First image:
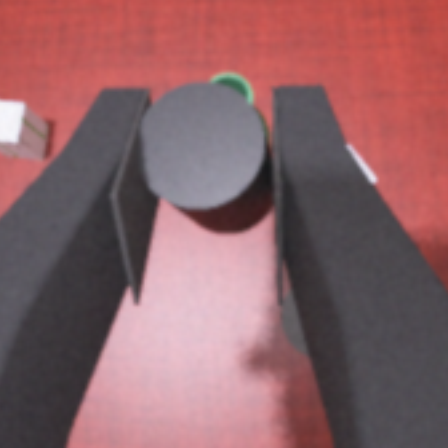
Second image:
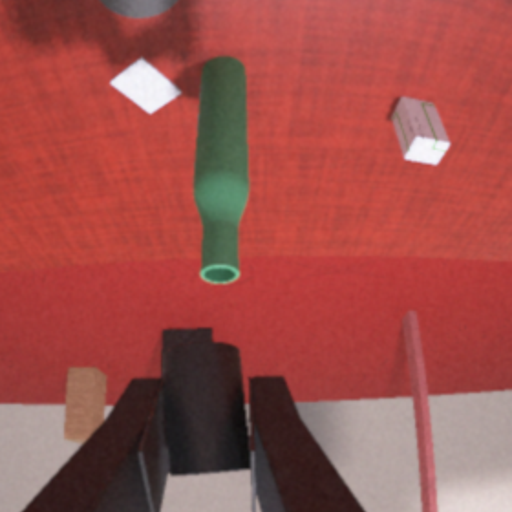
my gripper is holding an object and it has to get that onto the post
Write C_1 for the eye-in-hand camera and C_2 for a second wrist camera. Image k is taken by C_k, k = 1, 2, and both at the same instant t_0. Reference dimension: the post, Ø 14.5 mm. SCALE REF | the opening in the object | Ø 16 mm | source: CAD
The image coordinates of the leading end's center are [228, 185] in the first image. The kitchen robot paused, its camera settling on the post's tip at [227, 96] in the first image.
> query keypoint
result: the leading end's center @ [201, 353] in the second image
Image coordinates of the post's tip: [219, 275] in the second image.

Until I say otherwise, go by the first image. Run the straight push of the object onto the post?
No. Tilt the object's back end 5° right, pivoting on its leading end. Move the object 3.9 mm left and 33.3 mm up in the image. Then push it straight on.
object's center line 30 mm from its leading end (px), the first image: [200, 146]
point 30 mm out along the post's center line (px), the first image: [219, 55]
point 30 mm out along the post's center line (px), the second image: [219, 351]
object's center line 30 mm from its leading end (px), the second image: [211, 466]
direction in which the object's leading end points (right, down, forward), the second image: [-0.11, -0.95, 0.29]
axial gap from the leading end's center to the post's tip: 41.1 mm
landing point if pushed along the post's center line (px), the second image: [204, 224]
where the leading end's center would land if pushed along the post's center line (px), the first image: [238, 214]
